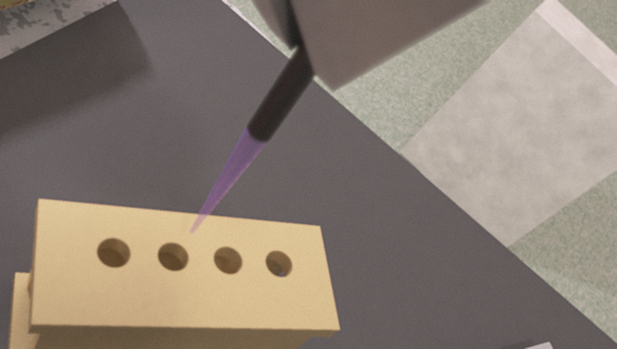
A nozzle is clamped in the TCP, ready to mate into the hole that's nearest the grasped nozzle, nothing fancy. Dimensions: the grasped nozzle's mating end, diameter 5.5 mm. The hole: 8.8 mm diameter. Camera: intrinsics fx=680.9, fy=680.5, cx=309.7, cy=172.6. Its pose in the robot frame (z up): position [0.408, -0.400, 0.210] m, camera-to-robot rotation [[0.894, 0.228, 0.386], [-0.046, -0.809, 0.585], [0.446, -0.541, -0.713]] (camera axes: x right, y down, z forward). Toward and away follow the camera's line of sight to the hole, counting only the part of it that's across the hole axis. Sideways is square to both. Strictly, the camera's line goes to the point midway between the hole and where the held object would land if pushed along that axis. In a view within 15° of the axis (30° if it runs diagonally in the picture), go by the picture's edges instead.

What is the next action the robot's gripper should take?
It's lined up and straight, so push it straight in.
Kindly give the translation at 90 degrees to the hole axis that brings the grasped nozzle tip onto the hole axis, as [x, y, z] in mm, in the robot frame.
[-0.6, -0.5, 0.0]
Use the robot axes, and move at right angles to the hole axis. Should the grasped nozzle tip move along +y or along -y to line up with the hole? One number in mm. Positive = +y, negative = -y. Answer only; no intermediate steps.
0
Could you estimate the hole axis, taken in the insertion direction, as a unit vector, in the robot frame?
[0.00, 0.00, -1.00]
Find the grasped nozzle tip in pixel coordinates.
(191, 231)
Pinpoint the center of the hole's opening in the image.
(173, 256)
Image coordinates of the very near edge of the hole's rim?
(165, 268)
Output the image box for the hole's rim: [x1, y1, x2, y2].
[157, 242, 188, 271]
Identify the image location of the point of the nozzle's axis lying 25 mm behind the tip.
(226, 180)
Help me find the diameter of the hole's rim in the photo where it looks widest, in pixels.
32 px
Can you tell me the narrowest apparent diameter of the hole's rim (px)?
28 px
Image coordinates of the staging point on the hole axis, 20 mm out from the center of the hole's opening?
(197, 220)
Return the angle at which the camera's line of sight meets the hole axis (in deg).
32.2 degrees
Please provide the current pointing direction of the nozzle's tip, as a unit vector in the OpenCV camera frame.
[-0.45, 0.54, 0.72]
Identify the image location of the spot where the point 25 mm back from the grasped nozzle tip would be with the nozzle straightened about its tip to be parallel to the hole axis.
(226, 179)
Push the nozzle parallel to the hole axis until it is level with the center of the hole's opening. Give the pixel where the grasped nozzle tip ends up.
(175, 255)
